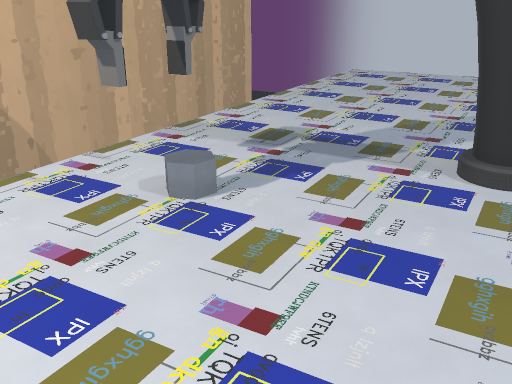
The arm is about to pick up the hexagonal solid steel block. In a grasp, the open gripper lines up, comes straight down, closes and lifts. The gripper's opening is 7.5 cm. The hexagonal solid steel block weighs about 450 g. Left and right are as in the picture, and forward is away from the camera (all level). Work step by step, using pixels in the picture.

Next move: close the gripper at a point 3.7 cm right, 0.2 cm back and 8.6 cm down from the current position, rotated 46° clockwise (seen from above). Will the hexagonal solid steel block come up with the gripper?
Open fingertips: [155, 175] and [234, 169]
Their height above the table: 1.7 cm
Way in: clear.
The fingers overlap it by 1.6 cm from their tips.
Width at the pads: 4.4 cm
Once gripped, the pads press on it head-on.
Weight: about 450 g
Center of mass: [190, 173], 0.0 cm horizontally from the middle of where it's gripped
The pads can hold that.
Answer: Yes
